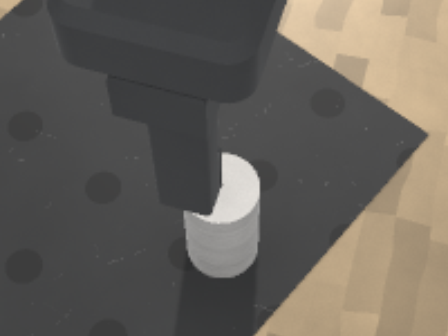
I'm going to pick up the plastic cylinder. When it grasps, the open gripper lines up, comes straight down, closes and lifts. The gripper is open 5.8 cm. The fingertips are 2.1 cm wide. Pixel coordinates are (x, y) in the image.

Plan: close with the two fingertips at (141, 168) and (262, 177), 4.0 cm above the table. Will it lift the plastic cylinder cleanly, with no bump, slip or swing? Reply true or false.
false
